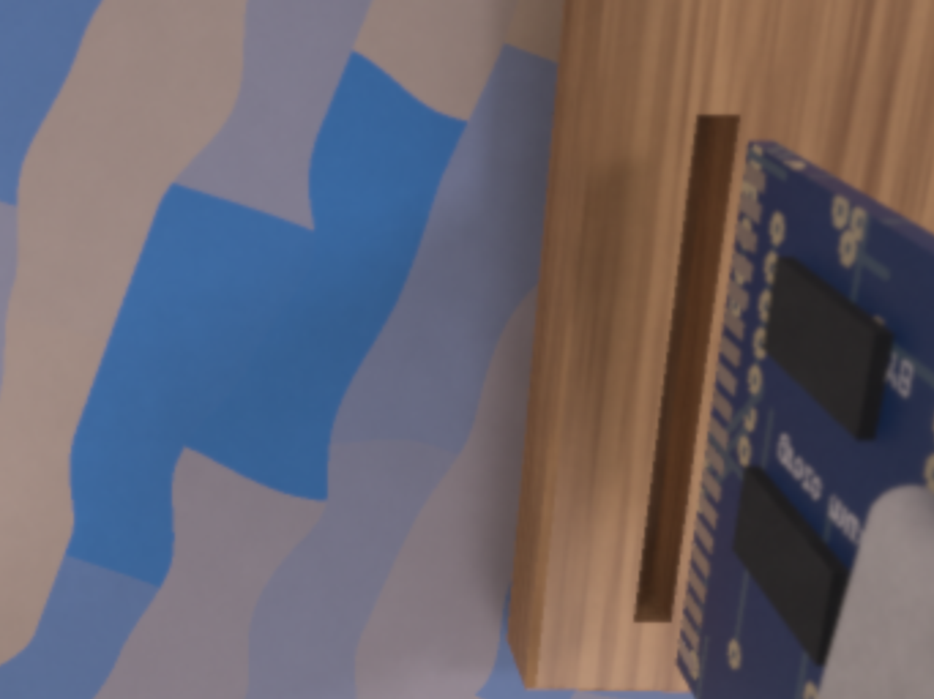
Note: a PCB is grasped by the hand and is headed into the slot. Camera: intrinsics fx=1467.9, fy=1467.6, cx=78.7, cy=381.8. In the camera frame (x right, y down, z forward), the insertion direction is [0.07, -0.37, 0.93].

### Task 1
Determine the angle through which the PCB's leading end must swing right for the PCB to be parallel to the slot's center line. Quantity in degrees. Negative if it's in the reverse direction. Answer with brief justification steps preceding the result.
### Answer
Leading end at (720, 419)
20 mm back along its center line: (833, 553)
If it were straight, that would be at (834, 553)
The difference has a component of 1.1 px left
At about 17.8 px/mm, that's 1.1 / 17.8 = 0.1 mm
Its rear end leans asin(0.1 / 20) = 0° that way
Answer: 0
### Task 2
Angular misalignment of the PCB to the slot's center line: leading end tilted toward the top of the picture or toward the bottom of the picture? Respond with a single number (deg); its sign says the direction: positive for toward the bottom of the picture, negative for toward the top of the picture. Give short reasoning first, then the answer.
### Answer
Leading end at (720, 419)
20 mm back along its center line: (833, 553)
If it were straight, that would be at (834, 553)
The difference has a component of 0.3 px toward the top of the picture
At about 15.63 px/mm, that's 0.3 / 15.63 = 0.0 mm
Its rear end leans asin(0.0 / 20) = 0° that way
Answer: 0
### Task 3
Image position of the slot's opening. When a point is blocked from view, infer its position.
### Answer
(683, 385)
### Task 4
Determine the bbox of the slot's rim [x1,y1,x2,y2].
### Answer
[633, 114, 740, 622]
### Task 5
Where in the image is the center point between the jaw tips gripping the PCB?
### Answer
(908, 635)
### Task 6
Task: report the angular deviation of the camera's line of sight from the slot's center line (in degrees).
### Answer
28°
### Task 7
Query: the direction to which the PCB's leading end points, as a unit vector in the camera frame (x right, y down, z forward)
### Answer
[0.08, -0.36, 0.93]
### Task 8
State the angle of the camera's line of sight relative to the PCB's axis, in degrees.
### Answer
29°
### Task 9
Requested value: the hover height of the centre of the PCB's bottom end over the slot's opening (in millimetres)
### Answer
8.2 mm
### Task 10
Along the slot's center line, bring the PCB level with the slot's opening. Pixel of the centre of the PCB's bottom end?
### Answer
(684, 377)
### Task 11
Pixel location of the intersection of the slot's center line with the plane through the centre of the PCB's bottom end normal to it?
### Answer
(718, 428)
